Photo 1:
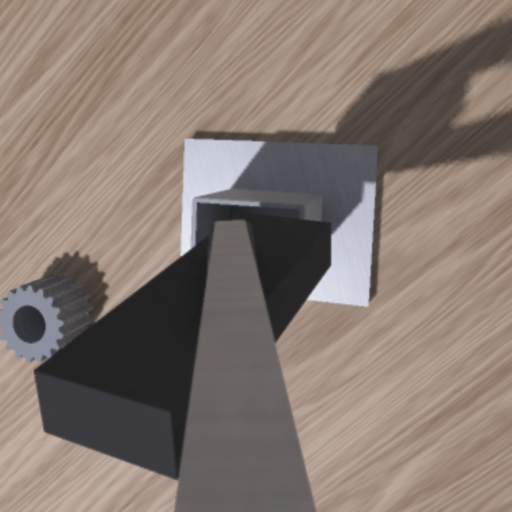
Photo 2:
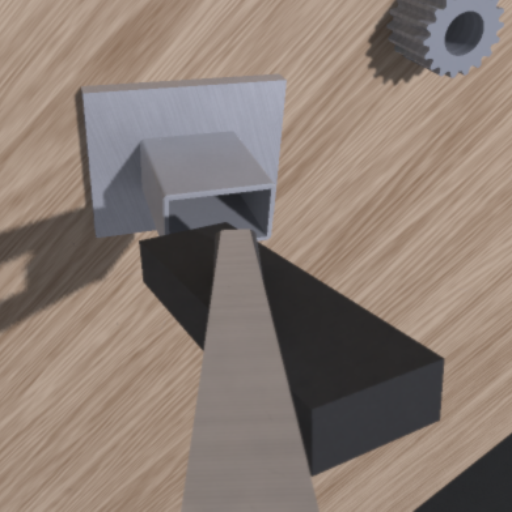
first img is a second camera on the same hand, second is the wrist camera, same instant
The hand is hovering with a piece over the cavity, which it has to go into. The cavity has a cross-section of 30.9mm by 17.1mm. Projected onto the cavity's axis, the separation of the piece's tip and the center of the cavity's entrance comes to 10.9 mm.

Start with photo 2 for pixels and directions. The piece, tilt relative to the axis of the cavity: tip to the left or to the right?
left
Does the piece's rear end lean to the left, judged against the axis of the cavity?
no
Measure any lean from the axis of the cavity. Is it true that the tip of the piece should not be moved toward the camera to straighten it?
No
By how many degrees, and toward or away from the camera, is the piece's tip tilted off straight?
10 degrees, away from the camera.
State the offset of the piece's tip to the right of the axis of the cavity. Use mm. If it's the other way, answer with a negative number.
-13
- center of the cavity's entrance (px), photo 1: (245, 234)
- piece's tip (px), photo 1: (283, 237)
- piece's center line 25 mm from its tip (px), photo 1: (245, 276)
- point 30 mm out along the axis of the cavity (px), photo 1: (215, 251)
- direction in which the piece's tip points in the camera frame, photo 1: [0.46, -0.29, 0.84]
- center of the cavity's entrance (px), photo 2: (220, 219)
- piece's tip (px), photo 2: (185, 251)
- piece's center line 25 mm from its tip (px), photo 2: (225, 284)
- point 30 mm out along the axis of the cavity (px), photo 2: (253, 281)
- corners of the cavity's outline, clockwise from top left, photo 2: (168, 200), (271, 188), (267, 236), (169, 250)
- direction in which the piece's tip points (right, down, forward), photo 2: [-0.43, -0.25, 0.87]
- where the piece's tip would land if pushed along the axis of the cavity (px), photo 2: (176, 229)
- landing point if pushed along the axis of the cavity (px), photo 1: (290, 232)
